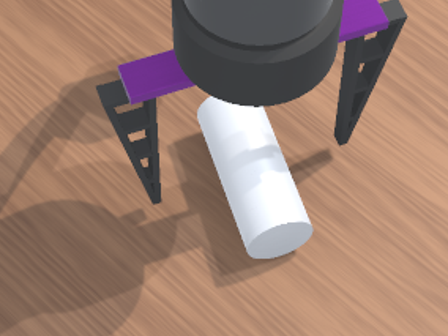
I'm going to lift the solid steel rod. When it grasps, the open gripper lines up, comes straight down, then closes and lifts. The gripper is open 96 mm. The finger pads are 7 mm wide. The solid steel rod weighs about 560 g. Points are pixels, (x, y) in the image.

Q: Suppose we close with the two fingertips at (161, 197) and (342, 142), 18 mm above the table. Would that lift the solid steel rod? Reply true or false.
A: true
